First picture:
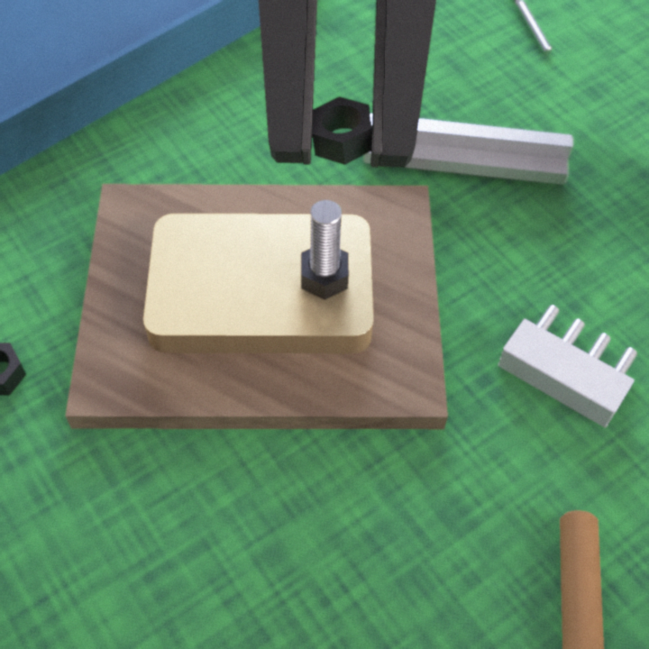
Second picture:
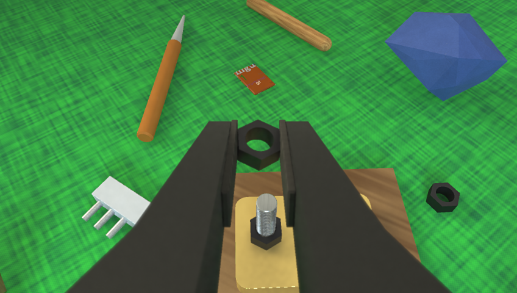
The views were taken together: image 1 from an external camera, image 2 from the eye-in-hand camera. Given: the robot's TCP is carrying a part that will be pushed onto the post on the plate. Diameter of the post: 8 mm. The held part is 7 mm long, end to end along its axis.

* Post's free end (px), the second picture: (266, 202)
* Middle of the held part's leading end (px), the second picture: (257, 151)
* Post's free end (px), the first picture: (326, 211)

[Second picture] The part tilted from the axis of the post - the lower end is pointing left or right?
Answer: Left
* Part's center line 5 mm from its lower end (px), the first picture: (341, 125)

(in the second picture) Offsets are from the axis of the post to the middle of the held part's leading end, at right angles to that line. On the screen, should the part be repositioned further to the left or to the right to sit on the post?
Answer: It should be repositioned further to the right.

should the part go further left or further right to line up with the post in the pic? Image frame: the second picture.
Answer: further right
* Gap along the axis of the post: 27.7 mm
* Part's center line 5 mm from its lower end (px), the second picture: (259, 142)
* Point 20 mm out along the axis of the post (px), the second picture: (267, 172)
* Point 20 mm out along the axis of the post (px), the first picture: (327, 155)
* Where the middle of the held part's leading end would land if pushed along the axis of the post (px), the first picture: (339, 221)
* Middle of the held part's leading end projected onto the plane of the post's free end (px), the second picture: (257, 194)
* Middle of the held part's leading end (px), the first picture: (343, 142)
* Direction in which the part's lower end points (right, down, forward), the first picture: [0.09, 0.59, 0.80]

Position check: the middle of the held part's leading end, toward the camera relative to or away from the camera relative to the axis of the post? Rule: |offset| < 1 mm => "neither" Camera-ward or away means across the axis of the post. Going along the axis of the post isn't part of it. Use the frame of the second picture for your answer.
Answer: Away

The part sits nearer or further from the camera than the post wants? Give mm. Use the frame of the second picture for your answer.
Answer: Further, 3.1 mm.

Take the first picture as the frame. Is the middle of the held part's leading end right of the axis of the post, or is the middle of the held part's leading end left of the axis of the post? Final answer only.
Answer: Right

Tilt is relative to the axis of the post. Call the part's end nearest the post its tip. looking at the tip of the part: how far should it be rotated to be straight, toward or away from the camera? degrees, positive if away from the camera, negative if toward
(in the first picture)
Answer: +3°

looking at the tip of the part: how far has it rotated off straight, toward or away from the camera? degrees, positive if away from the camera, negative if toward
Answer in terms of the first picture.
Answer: -3°
